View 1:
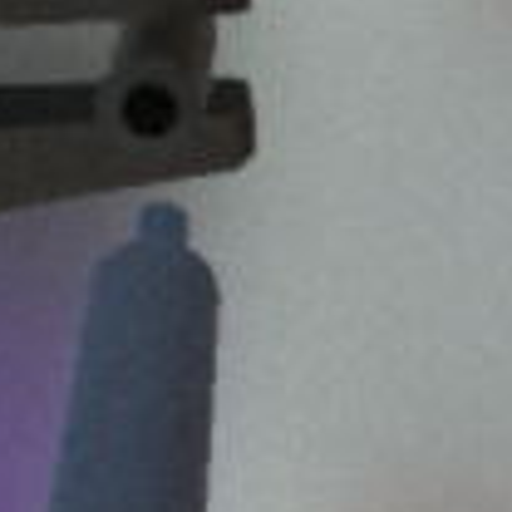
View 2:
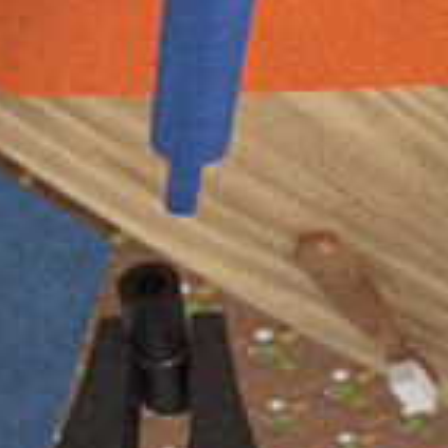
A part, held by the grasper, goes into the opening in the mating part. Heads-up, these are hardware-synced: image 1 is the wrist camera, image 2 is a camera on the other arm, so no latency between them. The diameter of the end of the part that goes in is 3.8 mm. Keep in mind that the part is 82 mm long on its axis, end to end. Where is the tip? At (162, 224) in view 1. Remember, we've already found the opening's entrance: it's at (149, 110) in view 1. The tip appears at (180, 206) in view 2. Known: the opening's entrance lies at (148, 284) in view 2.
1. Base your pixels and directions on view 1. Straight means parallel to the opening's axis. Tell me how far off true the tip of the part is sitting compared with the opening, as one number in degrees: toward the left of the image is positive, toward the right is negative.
2.4°
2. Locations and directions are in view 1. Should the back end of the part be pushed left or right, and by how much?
Left, 2.4°
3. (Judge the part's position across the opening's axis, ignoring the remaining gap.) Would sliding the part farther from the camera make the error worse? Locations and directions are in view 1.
Yes
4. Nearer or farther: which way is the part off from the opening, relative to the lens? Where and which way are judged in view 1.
Farther
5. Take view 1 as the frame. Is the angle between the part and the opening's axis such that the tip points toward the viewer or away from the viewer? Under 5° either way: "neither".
toward
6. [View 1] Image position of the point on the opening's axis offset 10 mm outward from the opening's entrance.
(140, 148)
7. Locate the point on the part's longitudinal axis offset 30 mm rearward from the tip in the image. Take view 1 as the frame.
(133, 464)
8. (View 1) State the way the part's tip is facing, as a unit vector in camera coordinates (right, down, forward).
[0.01, -0.43, 0.90]
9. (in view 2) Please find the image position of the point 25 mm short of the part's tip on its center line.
(205, 28)
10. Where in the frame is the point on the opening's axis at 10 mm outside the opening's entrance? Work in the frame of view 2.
(138, 226)
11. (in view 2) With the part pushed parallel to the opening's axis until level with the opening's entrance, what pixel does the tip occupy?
(189, 274)
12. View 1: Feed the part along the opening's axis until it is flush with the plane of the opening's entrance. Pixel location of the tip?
(172, 176)
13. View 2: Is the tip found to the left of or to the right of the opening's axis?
right
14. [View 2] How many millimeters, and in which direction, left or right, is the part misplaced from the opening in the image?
5 mm, right
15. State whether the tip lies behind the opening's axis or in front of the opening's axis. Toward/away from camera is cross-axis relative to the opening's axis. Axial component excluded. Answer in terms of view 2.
behind
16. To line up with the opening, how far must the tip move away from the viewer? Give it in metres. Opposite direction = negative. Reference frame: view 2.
-0.001
